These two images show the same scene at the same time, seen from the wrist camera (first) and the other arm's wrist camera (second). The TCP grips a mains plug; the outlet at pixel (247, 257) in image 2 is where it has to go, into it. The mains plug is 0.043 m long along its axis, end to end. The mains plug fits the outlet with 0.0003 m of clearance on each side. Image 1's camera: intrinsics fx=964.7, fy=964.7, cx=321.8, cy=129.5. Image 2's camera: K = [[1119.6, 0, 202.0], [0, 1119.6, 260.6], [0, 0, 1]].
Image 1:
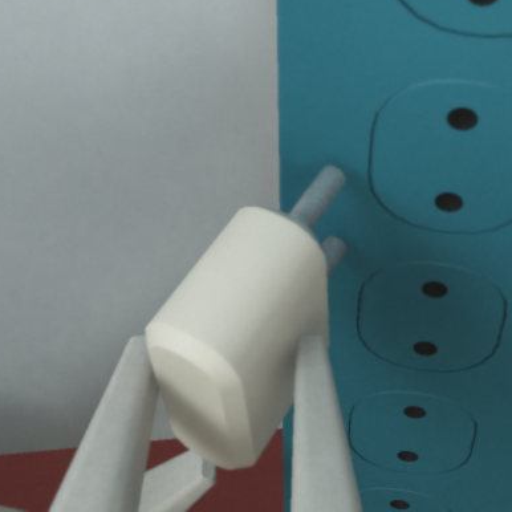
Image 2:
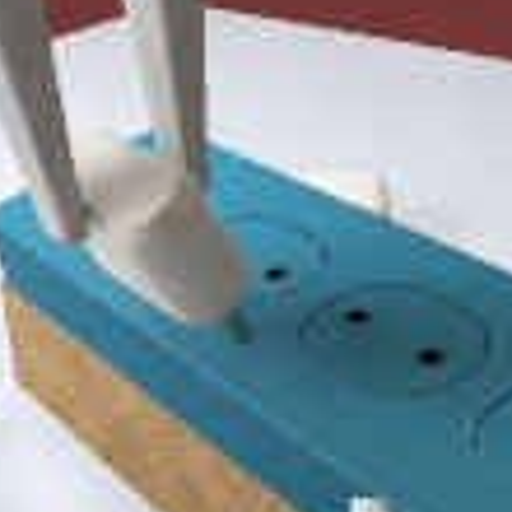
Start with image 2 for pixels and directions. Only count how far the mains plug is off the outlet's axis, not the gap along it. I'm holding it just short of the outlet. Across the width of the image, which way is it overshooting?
To the left.
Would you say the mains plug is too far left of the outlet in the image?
Yes
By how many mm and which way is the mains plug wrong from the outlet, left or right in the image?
9.4 mm left
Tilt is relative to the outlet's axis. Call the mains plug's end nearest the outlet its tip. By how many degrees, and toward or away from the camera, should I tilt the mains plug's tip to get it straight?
15 degrees, toward the camera.
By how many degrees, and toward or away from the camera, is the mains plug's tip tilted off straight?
15 degrees, away from the camera.
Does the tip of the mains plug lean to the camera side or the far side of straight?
It leans to the far side, by 15°.
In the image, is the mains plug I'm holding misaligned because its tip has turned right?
Yes
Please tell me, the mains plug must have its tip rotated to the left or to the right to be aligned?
To the left.
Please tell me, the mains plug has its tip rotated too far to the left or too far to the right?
Too far to the right.
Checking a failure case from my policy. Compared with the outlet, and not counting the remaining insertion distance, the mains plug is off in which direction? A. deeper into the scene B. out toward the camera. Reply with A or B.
B
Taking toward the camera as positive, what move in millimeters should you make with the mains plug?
-20.8 mm
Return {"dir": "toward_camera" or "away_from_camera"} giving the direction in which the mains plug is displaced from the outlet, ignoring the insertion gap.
{"dir": "toward_camera"}
